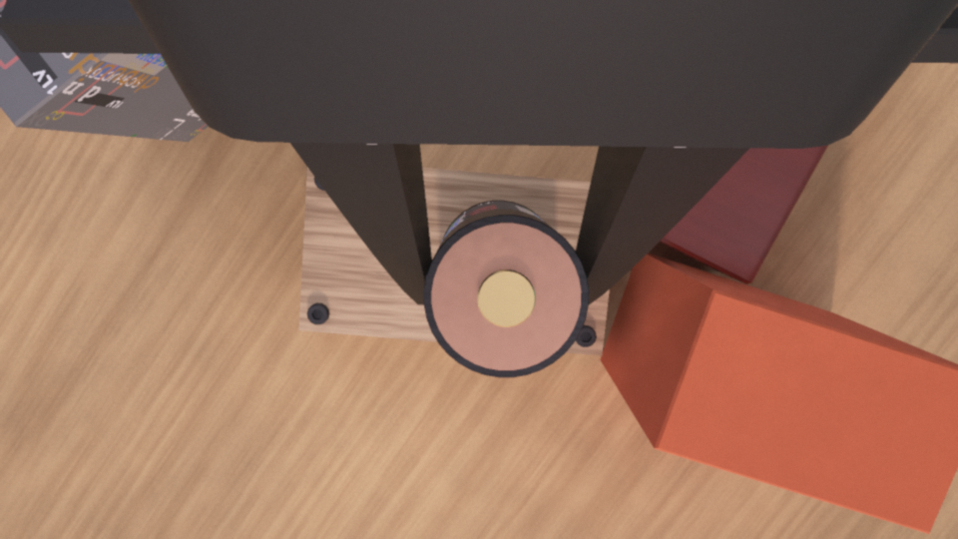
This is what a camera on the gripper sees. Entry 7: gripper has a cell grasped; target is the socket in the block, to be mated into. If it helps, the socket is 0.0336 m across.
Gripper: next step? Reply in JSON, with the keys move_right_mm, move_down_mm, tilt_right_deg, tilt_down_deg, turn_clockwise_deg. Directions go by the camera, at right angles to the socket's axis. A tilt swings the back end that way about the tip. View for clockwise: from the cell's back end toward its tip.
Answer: {"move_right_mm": 0.0, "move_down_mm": 0.1, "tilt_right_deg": 0, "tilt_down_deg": 0, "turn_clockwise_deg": 0}
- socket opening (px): (498, 259)
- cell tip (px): (498, 259)
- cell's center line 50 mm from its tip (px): (504, 288)
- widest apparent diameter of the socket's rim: 118 px
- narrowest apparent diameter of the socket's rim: 116 px
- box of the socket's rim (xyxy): [439, 200, 557, 317]
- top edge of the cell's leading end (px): (498, 201)
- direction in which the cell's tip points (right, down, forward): [0.00, -0.14, 0.99]

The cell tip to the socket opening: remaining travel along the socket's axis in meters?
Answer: Unclear when looking along the axis: about 0.0000 to 0.0160 m. A side view would settle it.
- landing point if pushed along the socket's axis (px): (498, 259)
